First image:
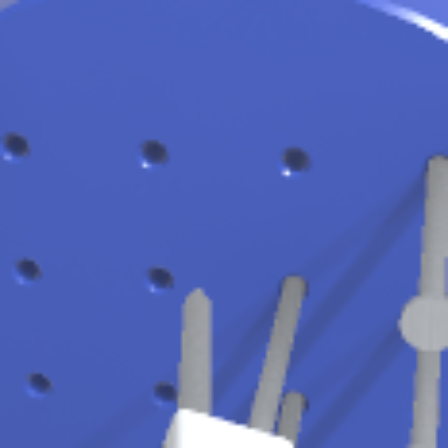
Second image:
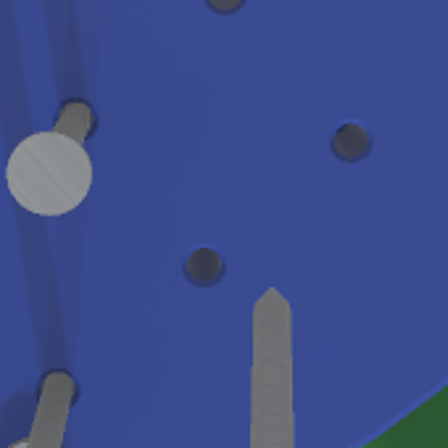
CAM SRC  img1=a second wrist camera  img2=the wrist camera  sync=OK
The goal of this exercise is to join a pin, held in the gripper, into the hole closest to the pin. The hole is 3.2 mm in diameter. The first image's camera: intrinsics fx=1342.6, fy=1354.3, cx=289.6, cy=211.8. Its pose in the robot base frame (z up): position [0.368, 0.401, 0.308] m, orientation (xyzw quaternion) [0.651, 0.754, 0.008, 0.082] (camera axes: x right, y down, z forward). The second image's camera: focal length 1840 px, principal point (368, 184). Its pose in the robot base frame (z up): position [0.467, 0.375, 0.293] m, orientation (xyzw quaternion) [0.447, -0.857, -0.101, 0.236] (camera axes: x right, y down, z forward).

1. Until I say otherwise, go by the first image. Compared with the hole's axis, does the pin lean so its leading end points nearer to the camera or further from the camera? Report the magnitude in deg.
9.5° further
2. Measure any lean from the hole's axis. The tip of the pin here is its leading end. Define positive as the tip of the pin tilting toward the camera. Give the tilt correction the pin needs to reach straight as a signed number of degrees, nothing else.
9.5
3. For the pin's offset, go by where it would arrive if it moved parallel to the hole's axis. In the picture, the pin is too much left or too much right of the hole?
Too much left
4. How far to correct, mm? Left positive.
-5.9 mm
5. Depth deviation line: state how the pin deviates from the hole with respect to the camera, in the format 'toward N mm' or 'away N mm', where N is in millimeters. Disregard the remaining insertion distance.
away 2.0 mm
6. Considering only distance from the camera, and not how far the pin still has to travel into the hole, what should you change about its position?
Move it closer to the camera
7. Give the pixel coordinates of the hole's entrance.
(294, 162)
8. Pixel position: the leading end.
(198, 289)
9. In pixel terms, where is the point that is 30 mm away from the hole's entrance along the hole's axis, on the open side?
(260, 281)
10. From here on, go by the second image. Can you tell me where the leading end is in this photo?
(272, 289)
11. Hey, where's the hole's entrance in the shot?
(204, 265)
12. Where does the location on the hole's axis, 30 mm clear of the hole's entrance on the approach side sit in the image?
(210, 337)
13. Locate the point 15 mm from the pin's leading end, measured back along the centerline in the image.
(272, 375)
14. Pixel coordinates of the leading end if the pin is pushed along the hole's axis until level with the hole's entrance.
(253, 221)
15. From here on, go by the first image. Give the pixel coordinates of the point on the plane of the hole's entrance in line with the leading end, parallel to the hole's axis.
(245, 161)
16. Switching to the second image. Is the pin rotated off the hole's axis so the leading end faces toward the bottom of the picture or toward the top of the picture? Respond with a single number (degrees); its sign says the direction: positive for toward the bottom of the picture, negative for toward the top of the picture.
-11.6
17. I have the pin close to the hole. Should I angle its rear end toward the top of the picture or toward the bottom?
Top
